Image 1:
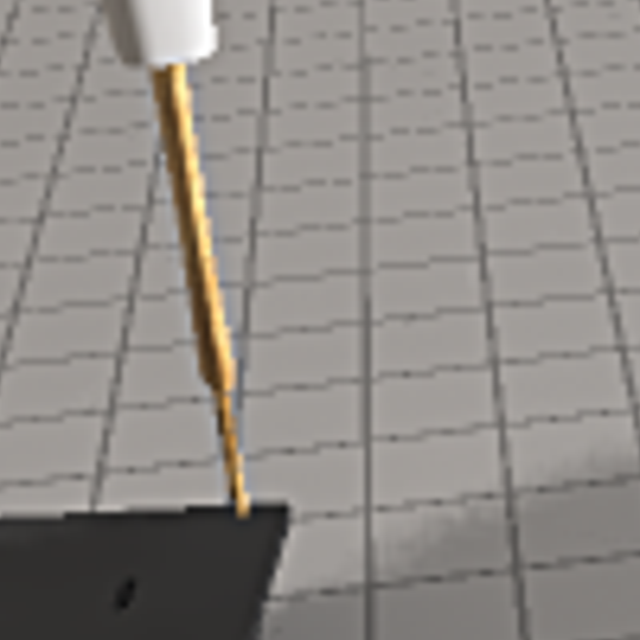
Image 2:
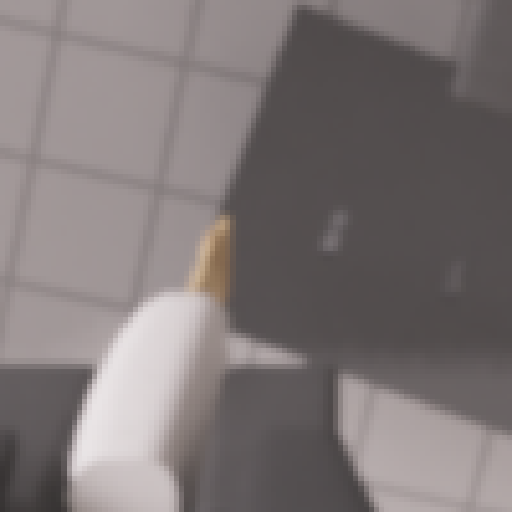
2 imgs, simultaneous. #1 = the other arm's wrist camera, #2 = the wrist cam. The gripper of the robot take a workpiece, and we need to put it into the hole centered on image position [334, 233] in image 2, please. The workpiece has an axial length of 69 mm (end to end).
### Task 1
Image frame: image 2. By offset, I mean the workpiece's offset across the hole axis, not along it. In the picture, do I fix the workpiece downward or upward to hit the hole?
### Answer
Fix it downward in the picture.
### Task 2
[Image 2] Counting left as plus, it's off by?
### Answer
9 mm
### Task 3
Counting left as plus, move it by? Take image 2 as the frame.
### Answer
-9 mm
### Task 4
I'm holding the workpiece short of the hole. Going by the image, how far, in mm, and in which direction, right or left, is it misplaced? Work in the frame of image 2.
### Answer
9 mm, left
